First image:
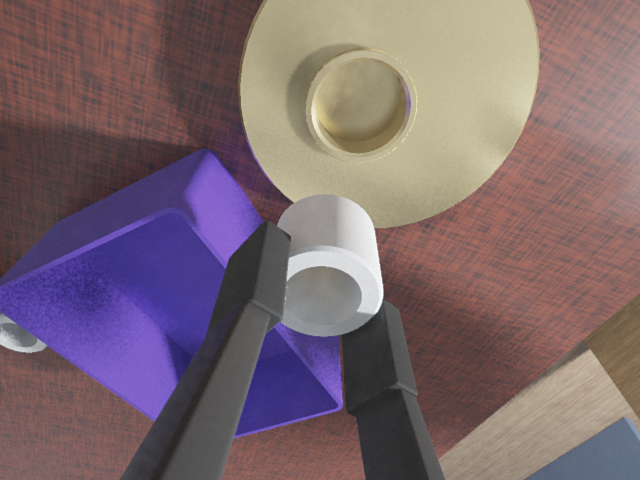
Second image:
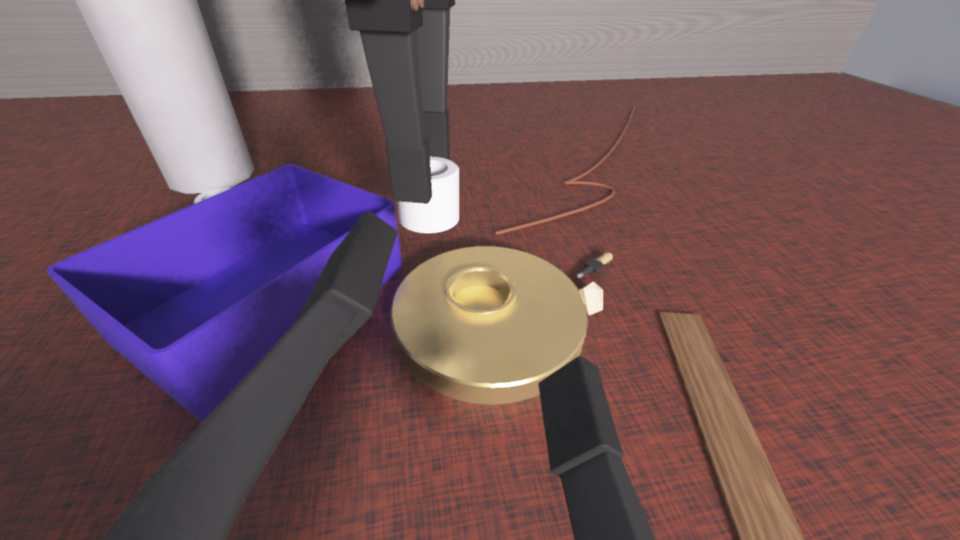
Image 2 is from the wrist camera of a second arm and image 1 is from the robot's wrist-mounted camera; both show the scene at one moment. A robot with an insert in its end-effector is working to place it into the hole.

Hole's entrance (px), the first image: (361, 111)
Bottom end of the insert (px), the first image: (325, 238)
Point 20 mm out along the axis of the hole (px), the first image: (365, 127)
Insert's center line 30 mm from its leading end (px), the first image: (322, 295)
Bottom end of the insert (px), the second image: (429, 217)
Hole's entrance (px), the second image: (480, 287)
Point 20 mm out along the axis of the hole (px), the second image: (481, 265)
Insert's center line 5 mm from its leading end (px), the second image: (429, 209)
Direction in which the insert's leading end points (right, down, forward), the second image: [-0.03, 0.81, 0.59]
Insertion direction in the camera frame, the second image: [-0.02, 0.77, 0.63]
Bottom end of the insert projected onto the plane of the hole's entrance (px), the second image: (434, 288)
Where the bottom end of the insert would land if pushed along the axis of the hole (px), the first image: (323, 169)
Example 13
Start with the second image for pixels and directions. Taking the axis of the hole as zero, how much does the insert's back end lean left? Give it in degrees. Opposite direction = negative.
-0.6
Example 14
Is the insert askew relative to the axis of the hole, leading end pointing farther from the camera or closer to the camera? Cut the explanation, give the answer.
Closer
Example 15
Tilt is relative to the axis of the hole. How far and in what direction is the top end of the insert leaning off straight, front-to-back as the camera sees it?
3.1° away from the camera
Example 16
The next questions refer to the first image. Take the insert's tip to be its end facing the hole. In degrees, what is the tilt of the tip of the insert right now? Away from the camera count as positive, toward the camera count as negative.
+2.4°
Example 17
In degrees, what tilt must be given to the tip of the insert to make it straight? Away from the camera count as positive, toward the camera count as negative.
-2.4°
